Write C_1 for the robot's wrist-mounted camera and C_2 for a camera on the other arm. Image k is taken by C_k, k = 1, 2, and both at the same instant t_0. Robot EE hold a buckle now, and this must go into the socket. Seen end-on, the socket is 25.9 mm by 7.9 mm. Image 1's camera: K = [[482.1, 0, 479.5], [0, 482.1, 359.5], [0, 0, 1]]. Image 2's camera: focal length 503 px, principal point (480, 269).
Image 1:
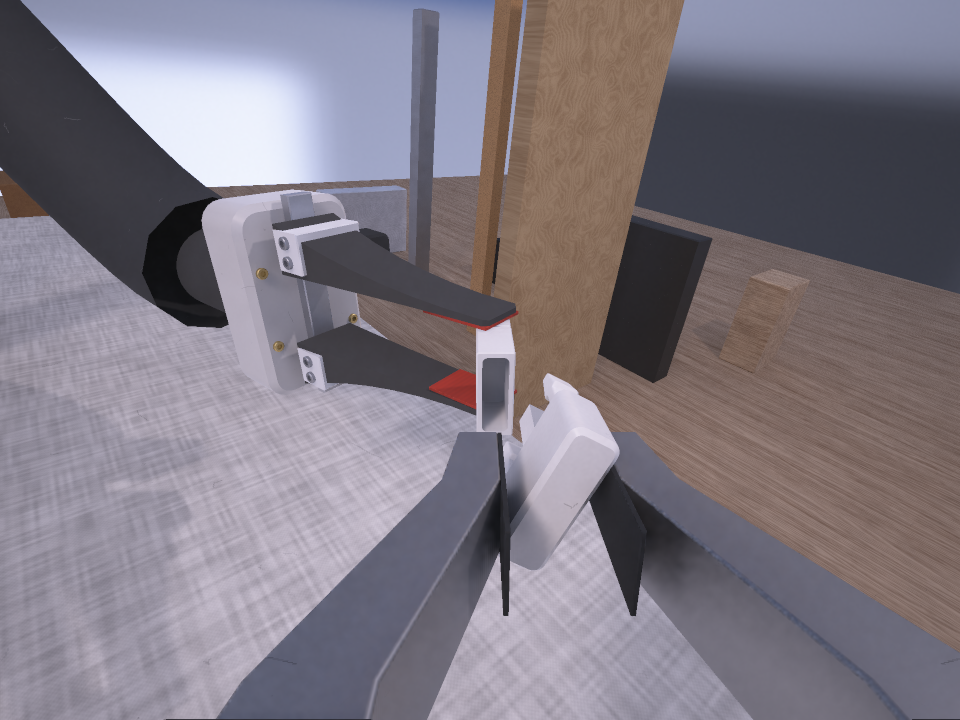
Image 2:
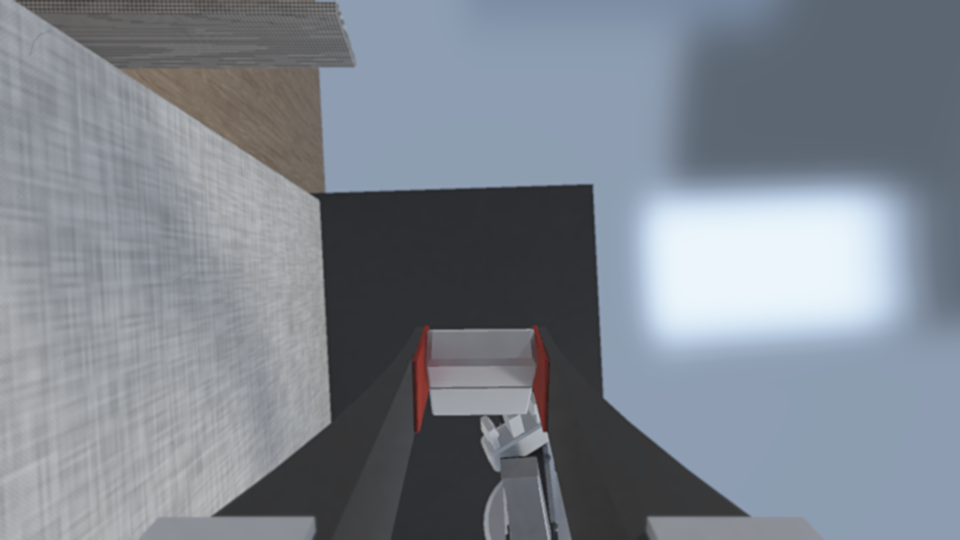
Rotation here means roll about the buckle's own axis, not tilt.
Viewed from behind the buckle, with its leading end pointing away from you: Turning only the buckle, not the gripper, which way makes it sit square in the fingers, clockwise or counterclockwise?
counterclockwise
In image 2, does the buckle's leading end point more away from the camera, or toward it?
toward
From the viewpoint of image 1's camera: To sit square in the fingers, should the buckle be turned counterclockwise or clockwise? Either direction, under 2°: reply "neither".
counterclockwise
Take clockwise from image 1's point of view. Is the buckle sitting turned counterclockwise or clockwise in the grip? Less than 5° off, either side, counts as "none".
clockwise
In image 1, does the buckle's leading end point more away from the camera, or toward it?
away
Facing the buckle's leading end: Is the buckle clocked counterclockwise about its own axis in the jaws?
yes
